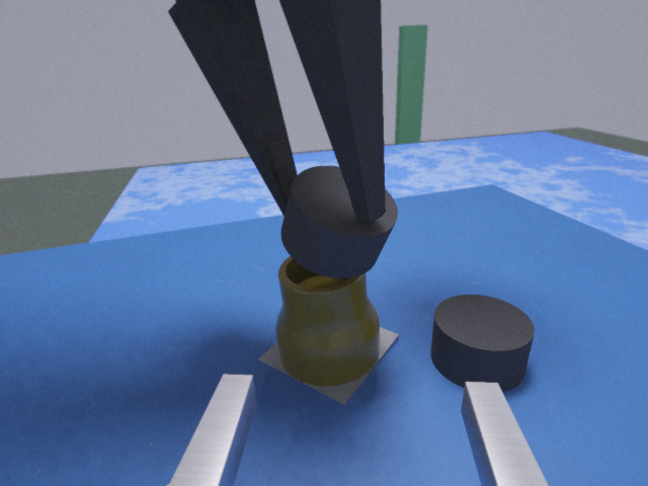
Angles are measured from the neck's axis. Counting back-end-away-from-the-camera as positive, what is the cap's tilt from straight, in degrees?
-16 degrees
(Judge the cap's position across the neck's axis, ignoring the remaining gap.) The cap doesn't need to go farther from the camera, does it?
Yes, it does.
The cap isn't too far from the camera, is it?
No, it isn't.
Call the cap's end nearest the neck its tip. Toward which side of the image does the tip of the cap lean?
Left
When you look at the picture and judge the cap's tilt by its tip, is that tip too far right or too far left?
The tip is too far left.
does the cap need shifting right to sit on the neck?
no
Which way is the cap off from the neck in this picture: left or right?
right
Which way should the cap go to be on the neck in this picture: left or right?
left
